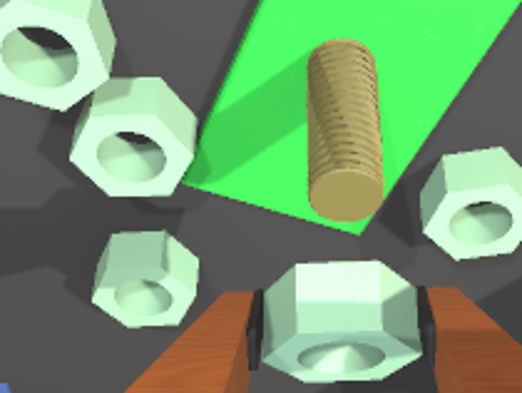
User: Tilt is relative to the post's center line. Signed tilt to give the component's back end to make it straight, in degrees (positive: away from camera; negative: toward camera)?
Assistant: -14°

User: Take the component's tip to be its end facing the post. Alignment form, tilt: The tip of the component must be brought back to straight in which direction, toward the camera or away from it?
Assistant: The tip must be brought back 14° away from the camera.

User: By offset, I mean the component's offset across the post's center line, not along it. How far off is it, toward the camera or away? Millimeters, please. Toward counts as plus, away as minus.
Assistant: -3.5 mm

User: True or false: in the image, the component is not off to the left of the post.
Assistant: False
